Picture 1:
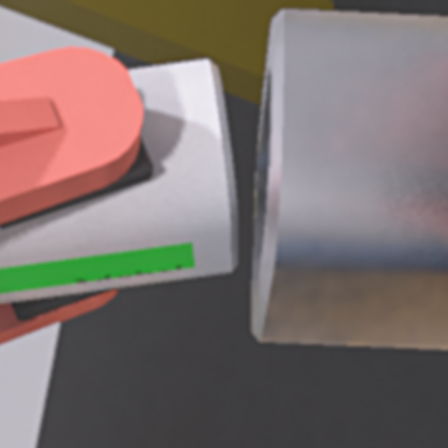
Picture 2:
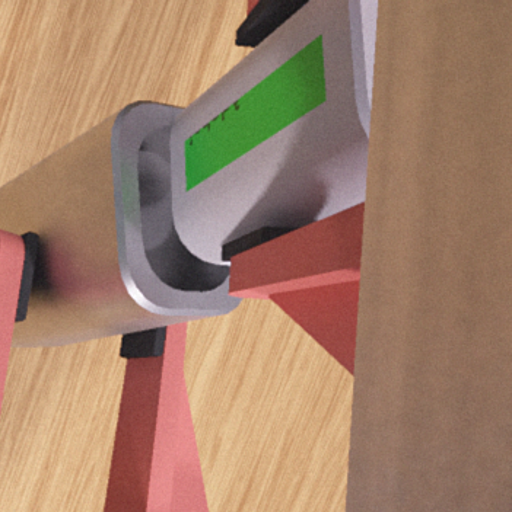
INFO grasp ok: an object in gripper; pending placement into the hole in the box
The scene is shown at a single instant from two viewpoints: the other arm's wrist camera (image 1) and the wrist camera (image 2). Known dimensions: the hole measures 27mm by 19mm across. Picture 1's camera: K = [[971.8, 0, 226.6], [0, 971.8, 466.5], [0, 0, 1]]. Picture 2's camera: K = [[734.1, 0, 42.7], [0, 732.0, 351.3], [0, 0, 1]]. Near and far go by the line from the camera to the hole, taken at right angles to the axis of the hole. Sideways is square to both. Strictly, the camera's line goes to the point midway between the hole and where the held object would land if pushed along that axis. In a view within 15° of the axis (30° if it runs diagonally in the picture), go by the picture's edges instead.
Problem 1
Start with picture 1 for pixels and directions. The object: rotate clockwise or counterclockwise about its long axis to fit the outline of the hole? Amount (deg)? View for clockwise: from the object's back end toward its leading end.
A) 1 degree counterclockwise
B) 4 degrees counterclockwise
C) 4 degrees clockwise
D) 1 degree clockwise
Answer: B
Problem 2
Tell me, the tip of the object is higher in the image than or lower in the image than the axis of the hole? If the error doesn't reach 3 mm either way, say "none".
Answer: none
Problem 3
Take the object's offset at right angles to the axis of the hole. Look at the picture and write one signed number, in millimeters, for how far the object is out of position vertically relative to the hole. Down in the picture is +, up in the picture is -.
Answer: -1.8 mm
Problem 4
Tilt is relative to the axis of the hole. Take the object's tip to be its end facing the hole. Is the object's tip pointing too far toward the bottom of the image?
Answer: No
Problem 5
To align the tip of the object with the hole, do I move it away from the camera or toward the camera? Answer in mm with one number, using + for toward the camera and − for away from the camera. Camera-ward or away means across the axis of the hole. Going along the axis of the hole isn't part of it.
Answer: 4.5
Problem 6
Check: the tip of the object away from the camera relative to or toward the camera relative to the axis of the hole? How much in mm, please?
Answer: Away, 4.5 mm
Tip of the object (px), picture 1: [227, 172]
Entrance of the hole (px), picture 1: [261, 190]
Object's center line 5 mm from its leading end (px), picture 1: [183, 178]
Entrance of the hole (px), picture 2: [187, 208]
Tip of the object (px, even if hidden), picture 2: [219, 185]
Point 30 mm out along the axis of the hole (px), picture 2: [346, 146]
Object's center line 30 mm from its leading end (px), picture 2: [359, 98]
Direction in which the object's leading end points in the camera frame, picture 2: [-0.34, 0.14, 0.93]
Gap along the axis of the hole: 3.8 mm
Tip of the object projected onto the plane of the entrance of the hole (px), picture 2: [203, 192]
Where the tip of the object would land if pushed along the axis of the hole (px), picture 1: [260, 173]
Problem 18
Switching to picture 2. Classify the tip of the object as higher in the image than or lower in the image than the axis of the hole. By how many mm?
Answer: Higher, 1.5 mm
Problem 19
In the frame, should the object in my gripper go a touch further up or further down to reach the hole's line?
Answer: down
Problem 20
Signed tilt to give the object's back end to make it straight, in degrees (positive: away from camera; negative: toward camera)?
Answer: +8°
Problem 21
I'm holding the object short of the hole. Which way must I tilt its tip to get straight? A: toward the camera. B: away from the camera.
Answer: A
